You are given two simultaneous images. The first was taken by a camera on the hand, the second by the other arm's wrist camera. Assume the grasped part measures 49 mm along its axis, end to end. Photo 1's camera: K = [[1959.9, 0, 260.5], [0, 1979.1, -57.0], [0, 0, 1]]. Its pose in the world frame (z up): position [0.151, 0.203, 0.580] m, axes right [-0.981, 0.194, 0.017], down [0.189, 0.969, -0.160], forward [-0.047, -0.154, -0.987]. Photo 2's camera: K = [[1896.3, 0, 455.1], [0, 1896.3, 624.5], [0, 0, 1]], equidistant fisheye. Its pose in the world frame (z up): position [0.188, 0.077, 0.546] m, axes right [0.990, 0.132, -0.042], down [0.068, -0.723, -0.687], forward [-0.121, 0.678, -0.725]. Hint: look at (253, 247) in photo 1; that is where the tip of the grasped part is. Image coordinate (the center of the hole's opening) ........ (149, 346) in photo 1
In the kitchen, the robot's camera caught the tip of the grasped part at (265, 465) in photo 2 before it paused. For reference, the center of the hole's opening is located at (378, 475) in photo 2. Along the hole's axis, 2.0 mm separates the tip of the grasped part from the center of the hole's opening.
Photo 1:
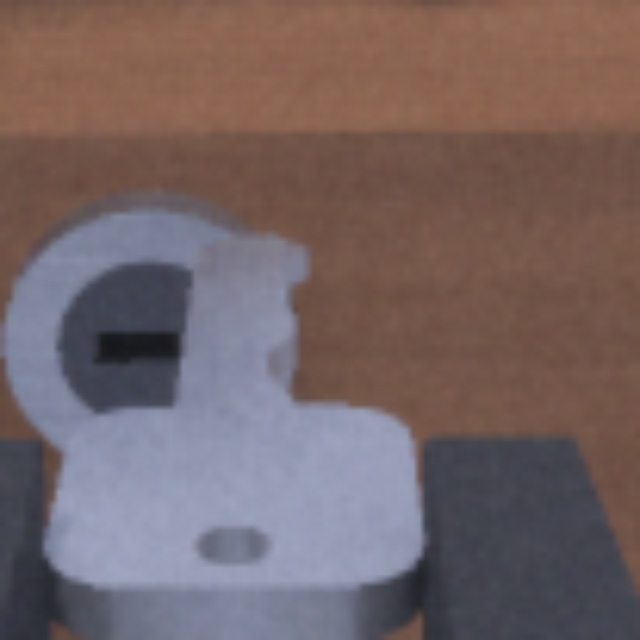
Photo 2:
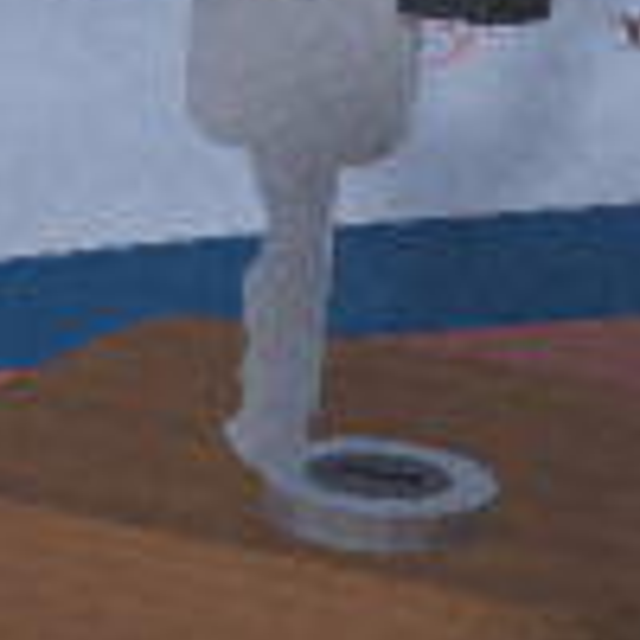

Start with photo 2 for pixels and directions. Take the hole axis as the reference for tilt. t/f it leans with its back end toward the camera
true
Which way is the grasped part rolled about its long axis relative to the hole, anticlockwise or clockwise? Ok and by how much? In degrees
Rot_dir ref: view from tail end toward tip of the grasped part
1 degree anticlockwise
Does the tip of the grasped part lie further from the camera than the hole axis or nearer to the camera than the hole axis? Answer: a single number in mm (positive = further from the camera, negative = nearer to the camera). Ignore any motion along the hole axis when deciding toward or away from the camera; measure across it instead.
-5.8
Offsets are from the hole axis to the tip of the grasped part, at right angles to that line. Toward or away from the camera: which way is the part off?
Toward the camera
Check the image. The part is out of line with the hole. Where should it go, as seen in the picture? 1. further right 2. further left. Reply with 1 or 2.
1
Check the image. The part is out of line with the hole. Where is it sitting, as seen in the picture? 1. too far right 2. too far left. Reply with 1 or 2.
2
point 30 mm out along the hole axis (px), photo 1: (132, 576)
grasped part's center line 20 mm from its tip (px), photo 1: (246, 363)
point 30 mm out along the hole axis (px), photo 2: (406, 162)
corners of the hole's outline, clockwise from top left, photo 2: (331, 470), (340, 463), (425, 479), (417, 486)
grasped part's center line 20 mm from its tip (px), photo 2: (283, 255)
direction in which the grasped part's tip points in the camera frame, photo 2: [-0.12, 0.89, 0.44]
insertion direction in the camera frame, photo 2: [-0.10, 0.92, 0.38]
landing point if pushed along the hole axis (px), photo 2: (263, 486)
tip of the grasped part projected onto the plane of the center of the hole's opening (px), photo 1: (253, 236)
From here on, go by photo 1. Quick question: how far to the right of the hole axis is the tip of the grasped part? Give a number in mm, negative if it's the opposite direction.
+7.7
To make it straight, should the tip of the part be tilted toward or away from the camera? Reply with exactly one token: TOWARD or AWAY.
TOWARD
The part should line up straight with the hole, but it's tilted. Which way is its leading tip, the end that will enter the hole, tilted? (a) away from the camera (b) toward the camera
a
